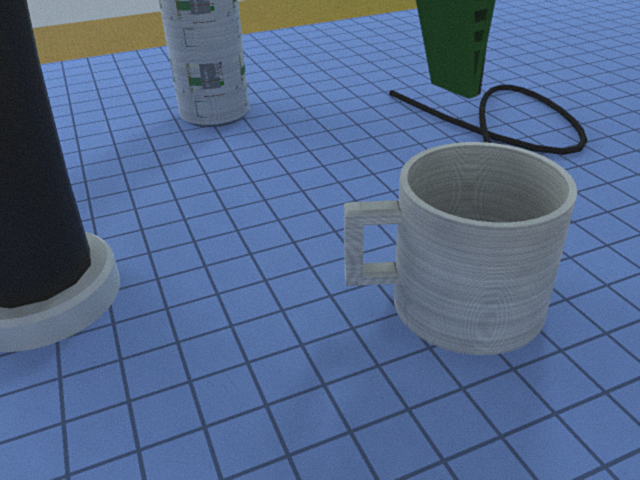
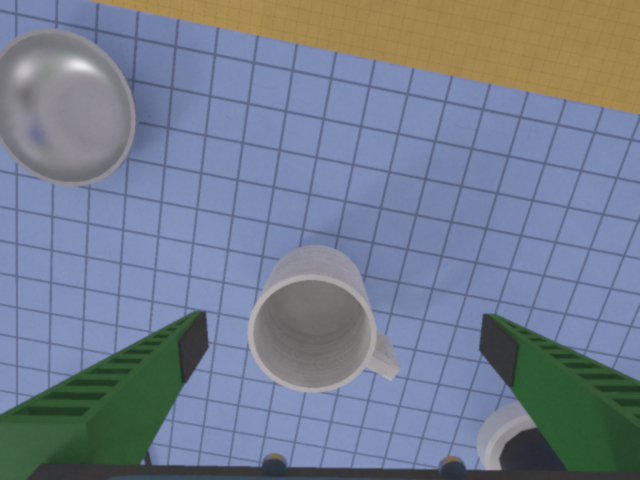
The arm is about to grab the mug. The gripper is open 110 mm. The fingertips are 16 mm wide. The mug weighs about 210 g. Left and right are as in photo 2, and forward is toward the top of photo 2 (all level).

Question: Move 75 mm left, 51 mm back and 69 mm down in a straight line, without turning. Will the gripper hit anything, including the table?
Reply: No
